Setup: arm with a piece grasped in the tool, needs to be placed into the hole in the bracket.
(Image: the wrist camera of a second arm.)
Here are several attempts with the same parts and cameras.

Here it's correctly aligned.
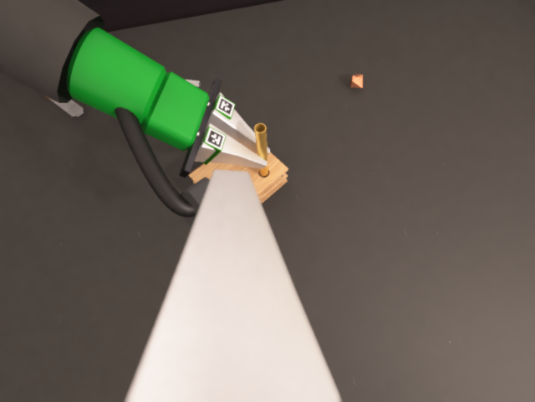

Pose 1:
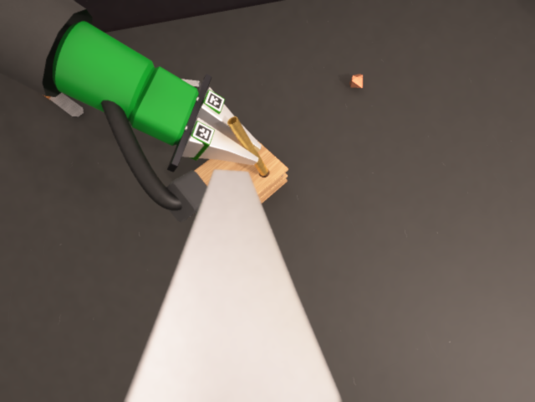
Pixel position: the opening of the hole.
[264, 172]
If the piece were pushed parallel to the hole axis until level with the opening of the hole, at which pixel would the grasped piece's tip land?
[264, 173]

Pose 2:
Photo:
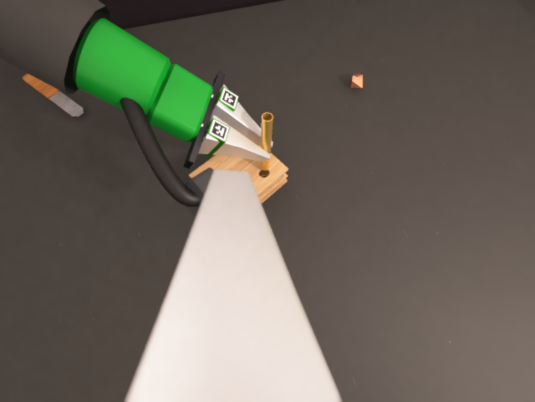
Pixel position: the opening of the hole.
[264, 172]
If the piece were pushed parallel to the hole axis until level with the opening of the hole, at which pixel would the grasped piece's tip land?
[265, 168]

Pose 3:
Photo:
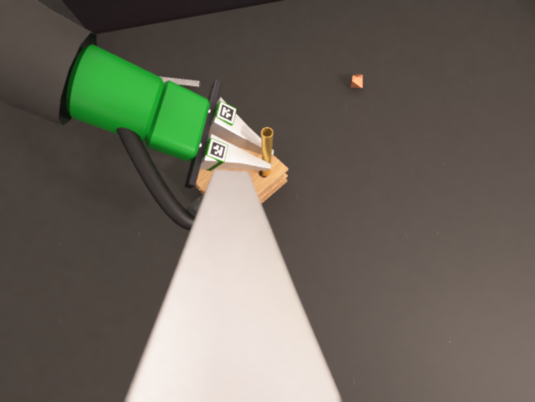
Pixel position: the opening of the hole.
[264, 172]
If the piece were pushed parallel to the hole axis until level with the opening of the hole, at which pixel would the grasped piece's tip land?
[266, 173]

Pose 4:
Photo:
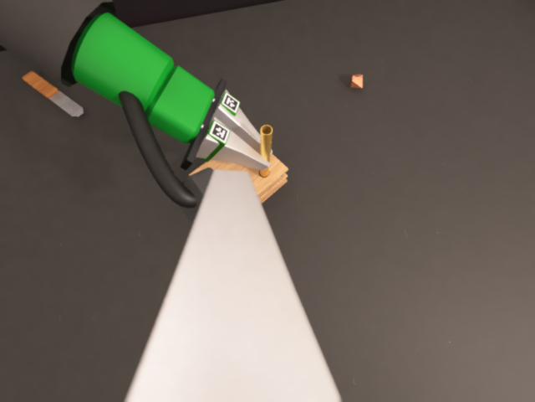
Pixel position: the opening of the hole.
[264, 172]
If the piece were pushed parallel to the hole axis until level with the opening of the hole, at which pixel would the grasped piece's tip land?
[264, 174]

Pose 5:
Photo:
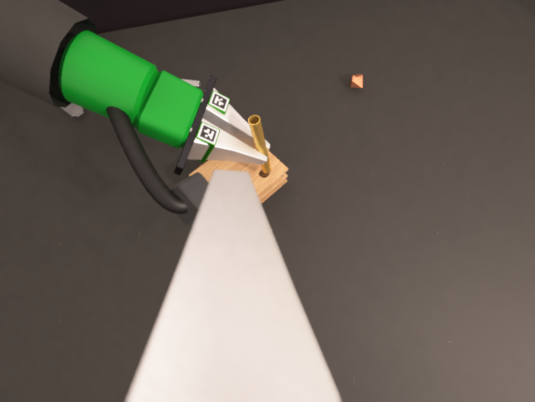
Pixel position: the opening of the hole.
[264, 172]
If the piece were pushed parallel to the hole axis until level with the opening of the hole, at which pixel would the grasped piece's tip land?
[267, 174]

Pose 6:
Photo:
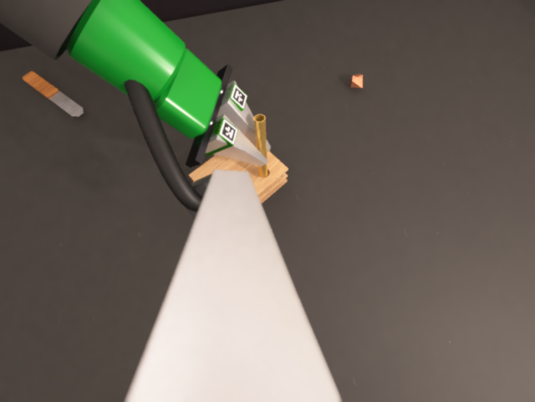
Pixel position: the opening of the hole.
[264, 172]
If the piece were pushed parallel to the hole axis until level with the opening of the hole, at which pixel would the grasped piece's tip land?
[263, 175]

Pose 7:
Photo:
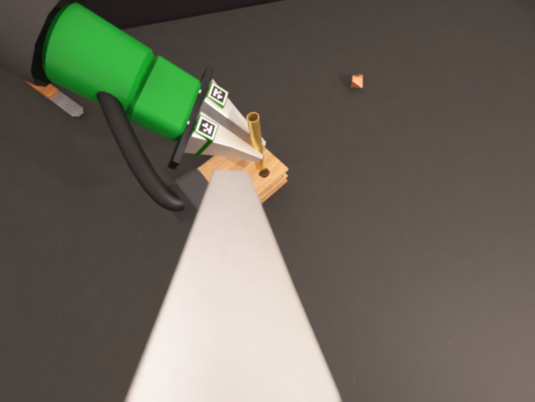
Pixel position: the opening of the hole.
[264, 172]
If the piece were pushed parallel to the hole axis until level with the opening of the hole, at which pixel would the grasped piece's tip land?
[261, 173]
